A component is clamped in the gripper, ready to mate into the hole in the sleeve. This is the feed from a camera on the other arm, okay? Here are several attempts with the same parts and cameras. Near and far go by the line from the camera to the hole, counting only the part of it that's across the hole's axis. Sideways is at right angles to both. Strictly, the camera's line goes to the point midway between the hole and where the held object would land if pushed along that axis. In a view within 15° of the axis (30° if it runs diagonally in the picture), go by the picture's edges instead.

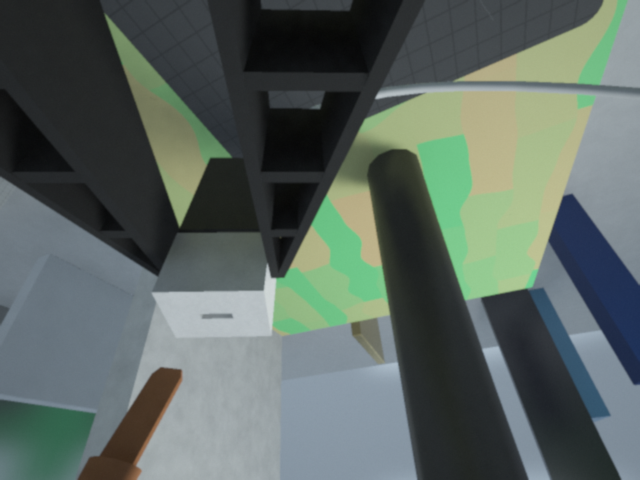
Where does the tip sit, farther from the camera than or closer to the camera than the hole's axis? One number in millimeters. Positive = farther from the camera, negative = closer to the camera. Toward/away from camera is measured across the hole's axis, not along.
+3

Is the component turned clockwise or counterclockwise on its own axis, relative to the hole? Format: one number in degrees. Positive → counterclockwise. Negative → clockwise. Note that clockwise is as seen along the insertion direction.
+5

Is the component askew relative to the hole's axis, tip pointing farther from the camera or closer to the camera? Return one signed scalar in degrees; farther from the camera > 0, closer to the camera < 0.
+3

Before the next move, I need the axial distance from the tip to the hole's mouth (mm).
9

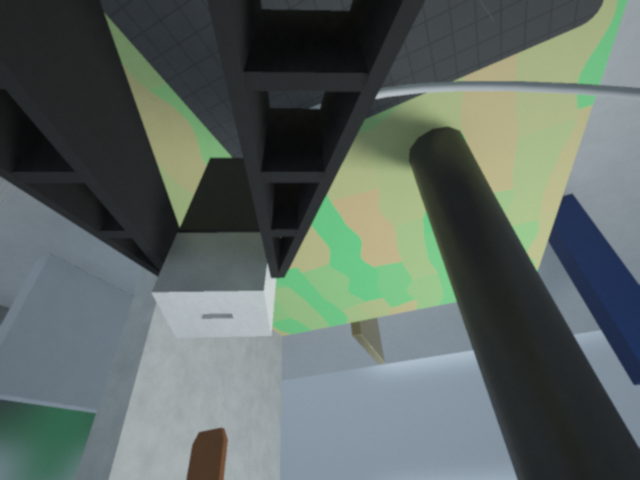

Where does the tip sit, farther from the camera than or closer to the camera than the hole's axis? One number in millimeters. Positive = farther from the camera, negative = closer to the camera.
-3

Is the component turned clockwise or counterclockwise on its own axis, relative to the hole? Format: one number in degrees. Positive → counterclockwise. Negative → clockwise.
+26

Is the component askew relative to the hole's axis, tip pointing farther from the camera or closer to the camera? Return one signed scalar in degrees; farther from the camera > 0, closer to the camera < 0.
-5

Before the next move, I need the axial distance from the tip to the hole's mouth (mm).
18

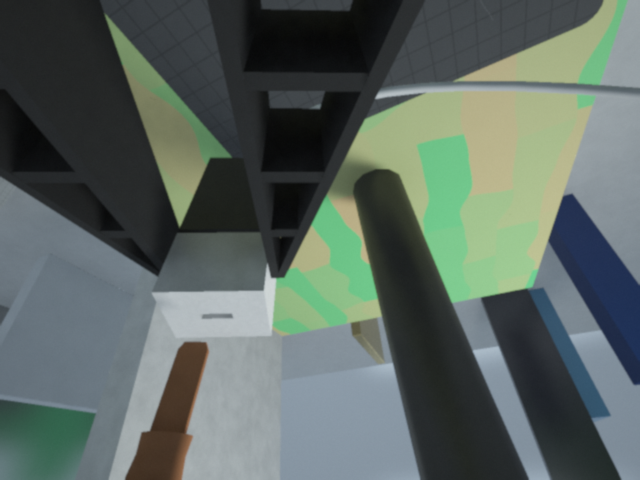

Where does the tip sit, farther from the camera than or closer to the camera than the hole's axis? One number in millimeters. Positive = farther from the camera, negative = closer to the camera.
+1

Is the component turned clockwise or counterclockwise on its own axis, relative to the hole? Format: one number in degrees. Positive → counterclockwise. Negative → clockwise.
+4

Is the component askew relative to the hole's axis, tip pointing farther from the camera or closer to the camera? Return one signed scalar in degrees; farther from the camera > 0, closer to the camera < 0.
-6

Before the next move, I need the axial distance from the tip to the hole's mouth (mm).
5

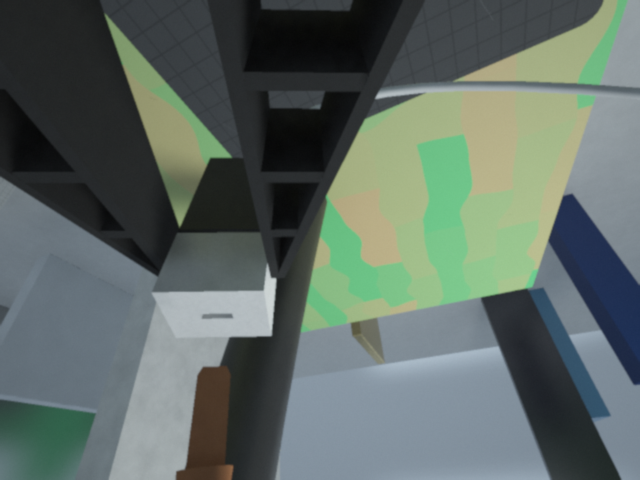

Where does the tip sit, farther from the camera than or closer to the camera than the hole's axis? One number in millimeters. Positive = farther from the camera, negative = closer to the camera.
+1

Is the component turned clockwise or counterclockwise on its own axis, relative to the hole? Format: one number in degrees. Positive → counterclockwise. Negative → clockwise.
-15

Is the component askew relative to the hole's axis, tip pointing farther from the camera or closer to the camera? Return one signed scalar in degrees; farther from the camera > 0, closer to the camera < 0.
-6

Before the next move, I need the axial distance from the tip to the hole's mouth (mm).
9

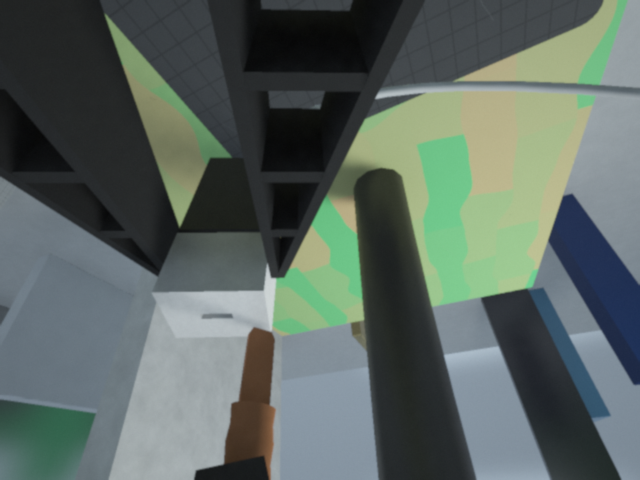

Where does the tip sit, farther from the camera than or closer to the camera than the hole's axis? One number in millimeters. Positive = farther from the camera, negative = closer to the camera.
+2

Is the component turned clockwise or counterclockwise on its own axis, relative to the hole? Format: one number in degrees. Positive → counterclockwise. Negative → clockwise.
-31

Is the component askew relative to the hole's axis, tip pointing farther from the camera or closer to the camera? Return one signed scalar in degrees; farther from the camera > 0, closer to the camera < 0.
0

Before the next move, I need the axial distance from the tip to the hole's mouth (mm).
1

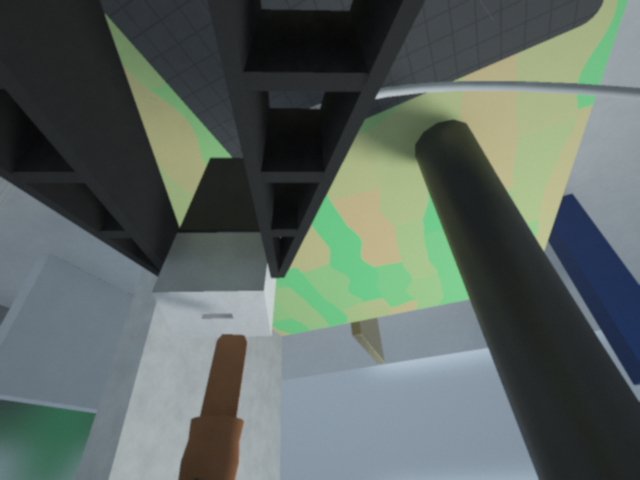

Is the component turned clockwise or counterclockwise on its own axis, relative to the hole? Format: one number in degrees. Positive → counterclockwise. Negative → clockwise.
-8

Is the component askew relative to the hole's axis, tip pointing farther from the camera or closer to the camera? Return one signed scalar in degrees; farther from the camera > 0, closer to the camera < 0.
+1

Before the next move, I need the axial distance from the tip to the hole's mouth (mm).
4
